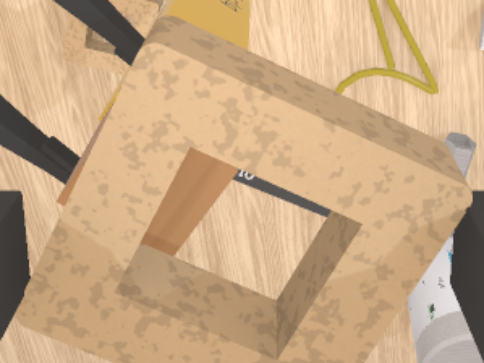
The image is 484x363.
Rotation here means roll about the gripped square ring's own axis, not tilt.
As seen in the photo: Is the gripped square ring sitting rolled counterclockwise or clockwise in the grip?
Clockwise
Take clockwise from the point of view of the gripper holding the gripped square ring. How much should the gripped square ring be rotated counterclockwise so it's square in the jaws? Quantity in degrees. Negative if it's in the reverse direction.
26
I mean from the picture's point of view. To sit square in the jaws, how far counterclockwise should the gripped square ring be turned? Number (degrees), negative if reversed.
26
